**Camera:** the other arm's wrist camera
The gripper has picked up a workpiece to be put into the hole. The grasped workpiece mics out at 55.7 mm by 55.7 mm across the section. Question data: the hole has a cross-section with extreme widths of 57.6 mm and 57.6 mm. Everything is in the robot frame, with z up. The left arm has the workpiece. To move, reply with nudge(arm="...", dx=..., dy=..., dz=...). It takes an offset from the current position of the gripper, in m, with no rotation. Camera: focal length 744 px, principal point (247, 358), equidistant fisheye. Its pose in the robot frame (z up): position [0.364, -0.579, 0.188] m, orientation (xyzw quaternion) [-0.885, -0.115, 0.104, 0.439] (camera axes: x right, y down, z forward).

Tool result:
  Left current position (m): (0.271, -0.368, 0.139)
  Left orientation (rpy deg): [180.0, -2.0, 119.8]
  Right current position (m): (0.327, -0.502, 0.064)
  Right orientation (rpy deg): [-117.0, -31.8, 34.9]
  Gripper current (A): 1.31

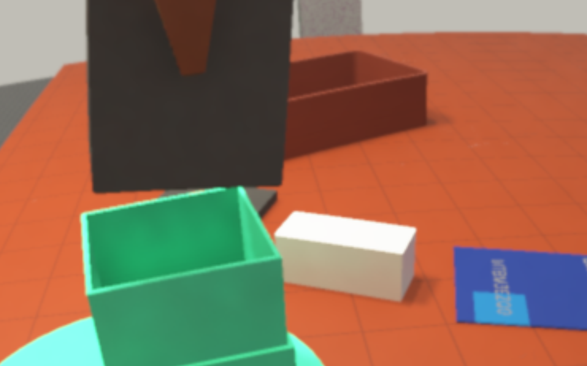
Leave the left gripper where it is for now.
nudge(arm="left", dx=0.000, dy=0.000, dz=0.000)

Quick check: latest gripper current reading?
1.31 A

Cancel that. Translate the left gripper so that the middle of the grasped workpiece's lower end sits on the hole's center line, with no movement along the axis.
nudge(arm="left", dx=-0.004, dy=-0.002, dz=0.000)
